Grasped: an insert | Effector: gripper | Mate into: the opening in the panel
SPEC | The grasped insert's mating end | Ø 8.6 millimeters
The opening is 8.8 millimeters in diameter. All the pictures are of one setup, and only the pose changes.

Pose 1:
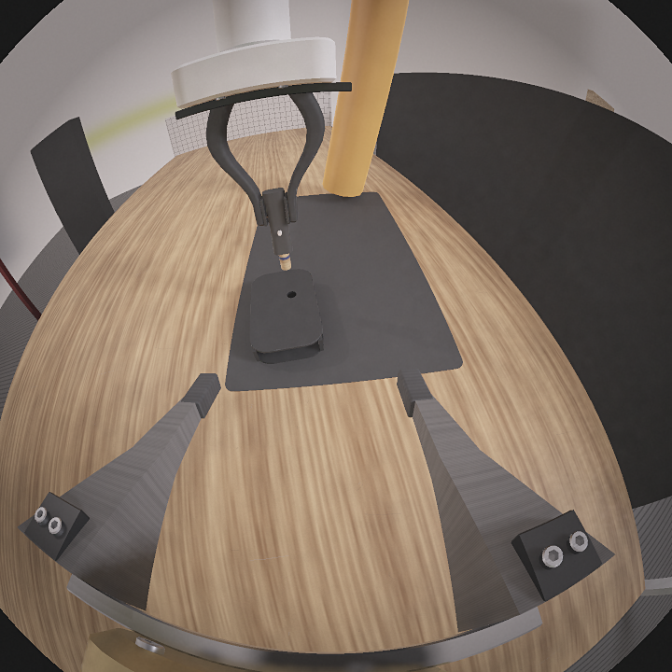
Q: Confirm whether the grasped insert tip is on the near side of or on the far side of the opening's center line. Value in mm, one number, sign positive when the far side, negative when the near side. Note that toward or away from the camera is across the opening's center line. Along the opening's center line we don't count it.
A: 0.0

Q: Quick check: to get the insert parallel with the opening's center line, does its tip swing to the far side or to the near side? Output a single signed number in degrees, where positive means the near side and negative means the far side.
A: 0.0
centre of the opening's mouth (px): [291, 294]
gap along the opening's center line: 31.7 mm

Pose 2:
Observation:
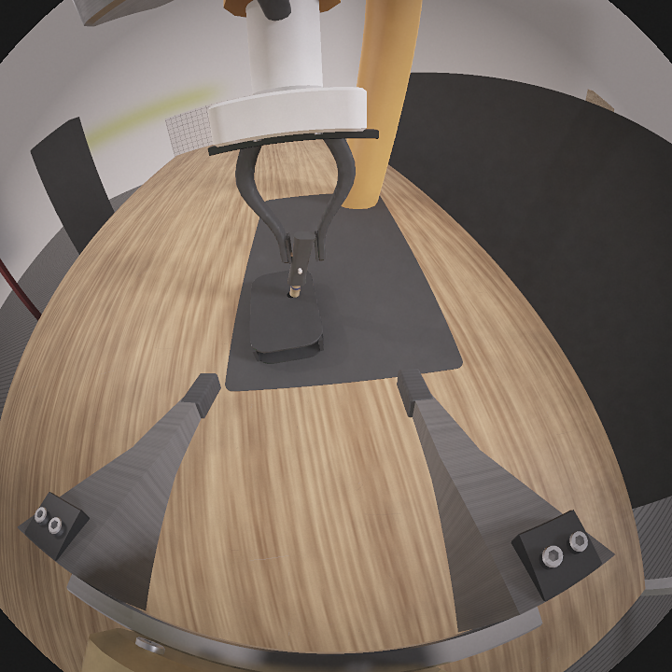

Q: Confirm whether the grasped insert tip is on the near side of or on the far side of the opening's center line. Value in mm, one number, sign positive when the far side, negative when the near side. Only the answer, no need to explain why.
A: -1.9

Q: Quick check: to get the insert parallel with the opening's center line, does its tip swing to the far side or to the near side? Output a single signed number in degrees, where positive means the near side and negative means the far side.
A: +11.3
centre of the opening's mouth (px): [291, 294]
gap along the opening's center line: 2.2 mm
